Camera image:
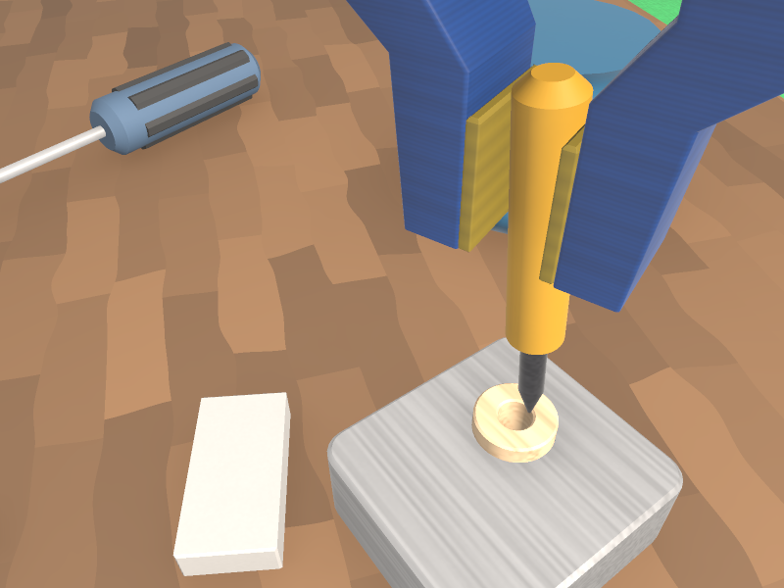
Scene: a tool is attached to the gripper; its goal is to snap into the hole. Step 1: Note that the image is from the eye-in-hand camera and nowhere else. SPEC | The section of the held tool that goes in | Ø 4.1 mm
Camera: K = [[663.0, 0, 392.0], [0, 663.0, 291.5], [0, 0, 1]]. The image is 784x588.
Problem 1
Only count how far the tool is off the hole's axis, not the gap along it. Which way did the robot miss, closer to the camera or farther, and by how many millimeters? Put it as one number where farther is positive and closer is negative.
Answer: -2.5 mm
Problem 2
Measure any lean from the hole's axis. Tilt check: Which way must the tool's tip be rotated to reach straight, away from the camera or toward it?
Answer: The tip must be rotated 2° toward the camera.
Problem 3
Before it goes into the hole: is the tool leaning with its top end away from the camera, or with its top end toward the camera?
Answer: toward
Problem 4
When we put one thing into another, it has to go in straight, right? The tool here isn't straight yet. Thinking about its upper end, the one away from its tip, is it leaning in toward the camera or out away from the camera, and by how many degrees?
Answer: In toward the camera, 2 degrees.
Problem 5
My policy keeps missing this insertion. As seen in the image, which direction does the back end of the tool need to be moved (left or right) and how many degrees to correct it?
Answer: Right, 4 degrees
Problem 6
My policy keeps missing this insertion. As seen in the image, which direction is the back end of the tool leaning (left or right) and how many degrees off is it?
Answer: Left, 4 degrees
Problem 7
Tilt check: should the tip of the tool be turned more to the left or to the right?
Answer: left
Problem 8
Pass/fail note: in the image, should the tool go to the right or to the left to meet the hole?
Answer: To the left
